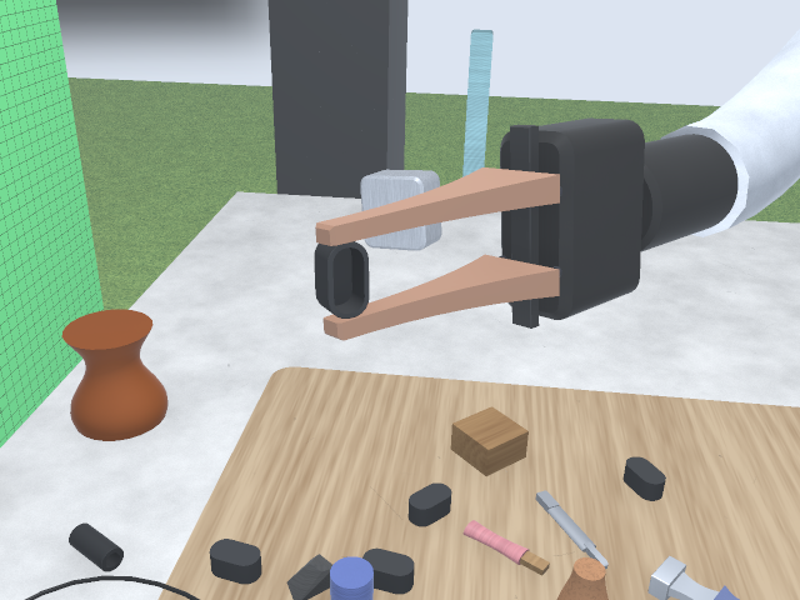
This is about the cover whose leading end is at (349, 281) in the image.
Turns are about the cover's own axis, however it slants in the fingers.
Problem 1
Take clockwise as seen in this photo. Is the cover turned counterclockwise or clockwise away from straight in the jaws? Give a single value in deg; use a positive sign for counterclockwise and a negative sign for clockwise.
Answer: -3

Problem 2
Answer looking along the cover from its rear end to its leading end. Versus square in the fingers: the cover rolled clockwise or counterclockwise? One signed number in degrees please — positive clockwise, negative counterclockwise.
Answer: -3

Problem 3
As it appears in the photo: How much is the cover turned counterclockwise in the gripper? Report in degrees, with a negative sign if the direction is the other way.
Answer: -3

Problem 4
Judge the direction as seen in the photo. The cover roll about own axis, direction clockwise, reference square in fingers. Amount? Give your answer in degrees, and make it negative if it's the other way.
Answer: 3
